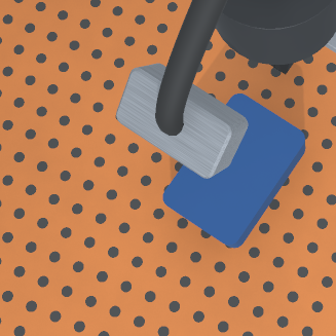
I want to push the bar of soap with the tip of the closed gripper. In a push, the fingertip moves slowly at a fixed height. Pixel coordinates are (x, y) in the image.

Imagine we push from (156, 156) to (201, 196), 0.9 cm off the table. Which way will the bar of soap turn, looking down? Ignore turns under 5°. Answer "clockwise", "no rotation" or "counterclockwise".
counterclockwise
